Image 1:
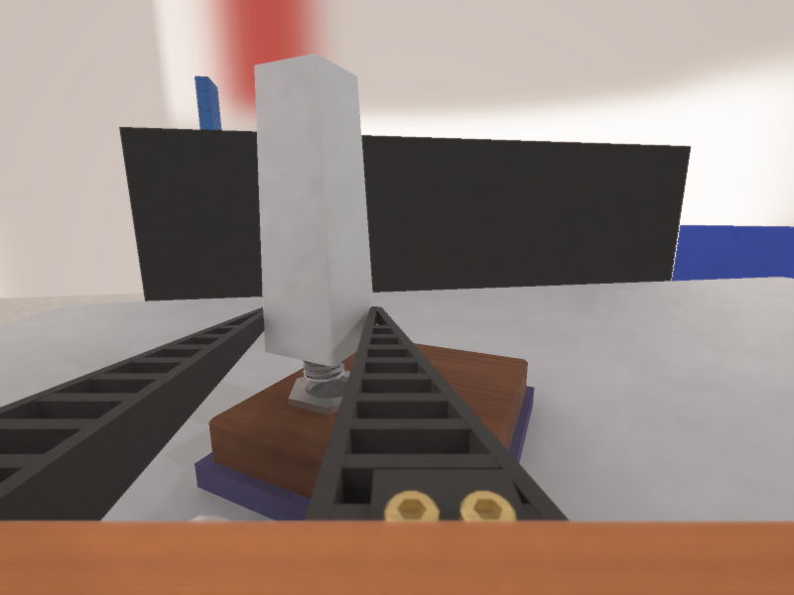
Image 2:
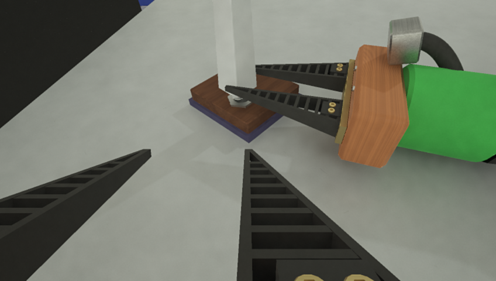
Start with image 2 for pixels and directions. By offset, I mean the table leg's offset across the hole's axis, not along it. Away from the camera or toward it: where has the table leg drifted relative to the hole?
Toward it
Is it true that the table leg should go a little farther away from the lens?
Yes
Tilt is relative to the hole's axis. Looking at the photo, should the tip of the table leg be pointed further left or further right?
It should be pointed further right.
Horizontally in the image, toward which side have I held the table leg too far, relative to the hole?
The left.
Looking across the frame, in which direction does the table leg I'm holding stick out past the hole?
To the left.
